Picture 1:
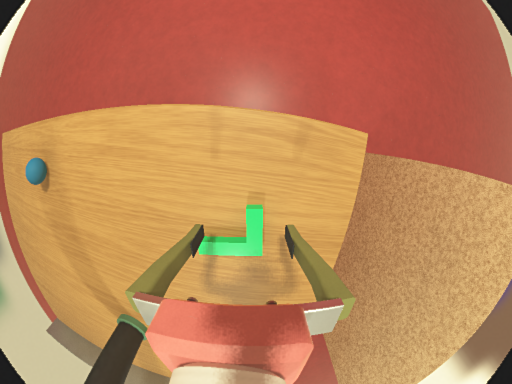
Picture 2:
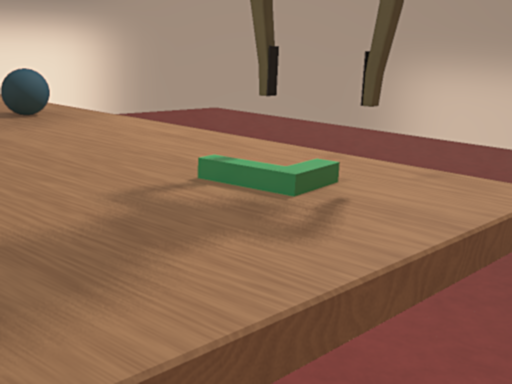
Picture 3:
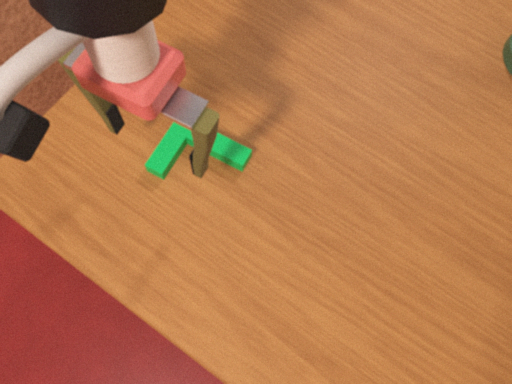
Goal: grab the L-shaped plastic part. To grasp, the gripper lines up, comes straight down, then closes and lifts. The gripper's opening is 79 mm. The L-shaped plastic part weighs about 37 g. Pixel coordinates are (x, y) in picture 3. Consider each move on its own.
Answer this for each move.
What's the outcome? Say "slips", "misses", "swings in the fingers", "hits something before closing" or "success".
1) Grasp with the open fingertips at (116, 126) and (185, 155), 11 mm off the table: success
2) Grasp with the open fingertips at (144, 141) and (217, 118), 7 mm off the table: slips
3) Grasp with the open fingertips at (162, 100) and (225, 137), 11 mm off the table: hits something before closing
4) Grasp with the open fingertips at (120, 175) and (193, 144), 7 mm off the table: hits something before closing
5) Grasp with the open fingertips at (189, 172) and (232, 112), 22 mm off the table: misses
